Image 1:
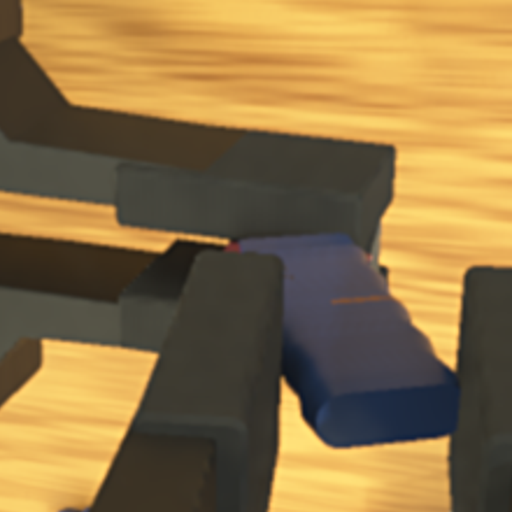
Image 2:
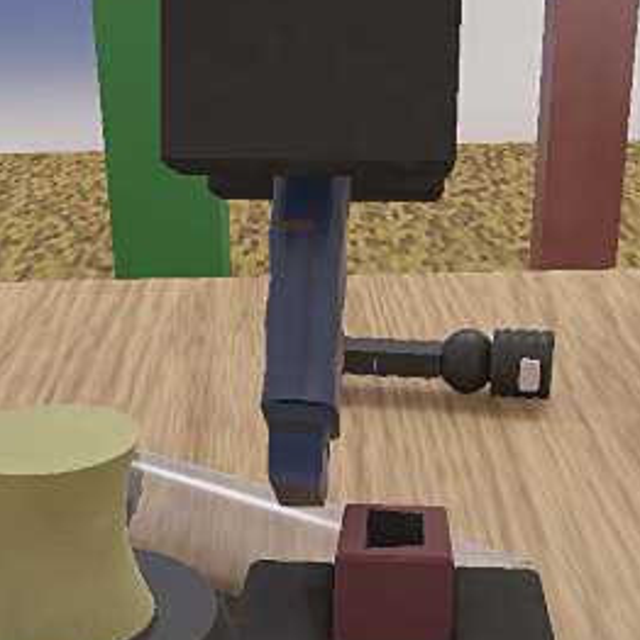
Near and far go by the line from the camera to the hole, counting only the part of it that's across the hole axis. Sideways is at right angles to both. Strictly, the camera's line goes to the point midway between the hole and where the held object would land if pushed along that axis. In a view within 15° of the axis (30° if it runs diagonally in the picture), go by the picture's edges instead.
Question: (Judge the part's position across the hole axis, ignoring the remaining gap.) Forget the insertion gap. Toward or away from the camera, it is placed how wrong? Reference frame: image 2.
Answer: Too far away from the camera
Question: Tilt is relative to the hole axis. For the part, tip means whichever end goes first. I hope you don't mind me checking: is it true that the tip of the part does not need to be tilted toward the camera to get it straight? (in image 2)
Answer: Yes
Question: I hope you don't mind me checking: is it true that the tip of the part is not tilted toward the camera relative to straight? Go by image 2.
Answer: No
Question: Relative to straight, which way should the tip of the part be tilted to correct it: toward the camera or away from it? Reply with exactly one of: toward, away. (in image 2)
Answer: away
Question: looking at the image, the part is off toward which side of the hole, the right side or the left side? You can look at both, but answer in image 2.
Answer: the left side
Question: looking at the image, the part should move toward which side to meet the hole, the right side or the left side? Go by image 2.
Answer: the right side
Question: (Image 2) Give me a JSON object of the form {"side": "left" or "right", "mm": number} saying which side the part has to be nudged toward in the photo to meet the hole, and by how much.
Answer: {"side": "right", "mm": 8.2}
